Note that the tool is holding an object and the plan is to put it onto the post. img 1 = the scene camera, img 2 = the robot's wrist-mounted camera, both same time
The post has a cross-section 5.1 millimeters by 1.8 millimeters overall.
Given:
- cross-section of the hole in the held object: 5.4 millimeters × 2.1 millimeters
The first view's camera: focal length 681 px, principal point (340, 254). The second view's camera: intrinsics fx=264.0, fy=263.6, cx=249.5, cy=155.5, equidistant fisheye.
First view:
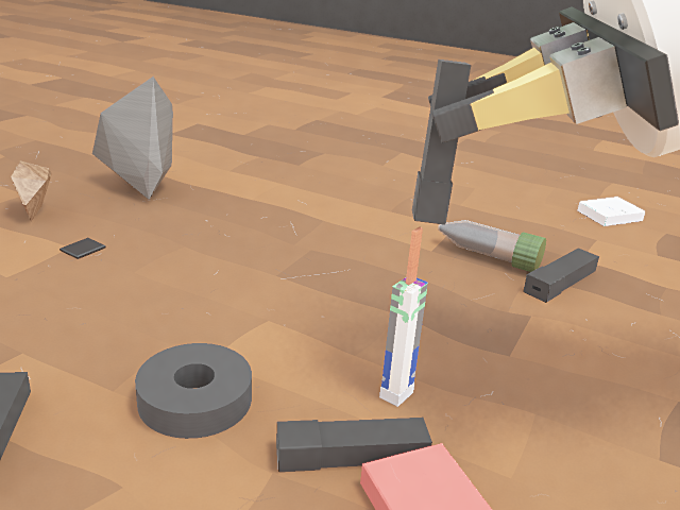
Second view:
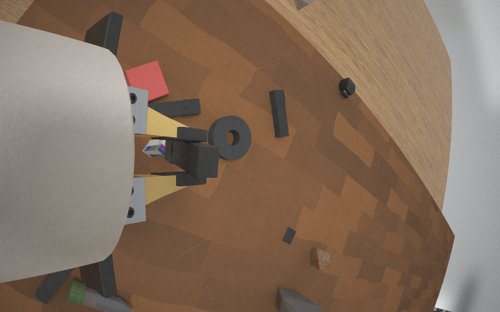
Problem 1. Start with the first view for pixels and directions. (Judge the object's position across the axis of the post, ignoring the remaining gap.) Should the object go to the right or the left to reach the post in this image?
The left
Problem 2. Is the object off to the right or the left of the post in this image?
The right
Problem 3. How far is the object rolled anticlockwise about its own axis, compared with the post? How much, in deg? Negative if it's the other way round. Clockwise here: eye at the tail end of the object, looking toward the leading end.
34
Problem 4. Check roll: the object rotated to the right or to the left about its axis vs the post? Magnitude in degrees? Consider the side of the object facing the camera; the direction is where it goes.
Right, 34 degrees
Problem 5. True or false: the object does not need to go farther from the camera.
True
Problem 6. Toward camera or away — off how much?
2 mm away from the camera.
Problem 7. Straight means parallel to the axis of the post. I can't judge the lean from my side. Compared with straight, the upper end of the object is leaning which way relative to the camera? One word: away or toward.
away
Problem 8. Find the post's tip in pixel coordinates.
(417, 228)
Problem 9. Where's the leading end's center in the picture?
(428, 217)
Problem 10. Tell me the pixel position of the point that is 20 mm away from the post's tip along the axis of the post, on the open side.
(423, 179)
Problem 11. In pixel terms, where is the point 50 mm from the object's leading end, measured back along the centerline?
(450, 84)
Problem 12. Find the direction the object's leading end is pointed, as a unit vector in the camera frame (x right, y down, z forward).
[-0.12, 0.94, 0.33]
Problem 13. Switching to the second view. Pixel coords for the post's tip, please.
(177, 145)
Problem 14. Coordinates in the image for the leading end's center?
(173, 148)
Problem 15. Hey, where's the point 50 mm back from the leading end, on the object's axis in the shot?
(201, 159)
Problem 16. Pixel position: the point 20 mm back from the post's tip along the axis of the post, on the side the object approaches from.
(188, 144)
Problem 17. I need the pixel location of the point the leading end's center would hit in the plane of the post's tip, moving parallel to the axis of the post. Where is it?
(171, 148)
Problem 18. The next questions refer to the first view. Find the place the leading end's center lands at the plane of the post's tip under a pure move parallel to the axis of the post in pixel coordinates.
(426, 227)
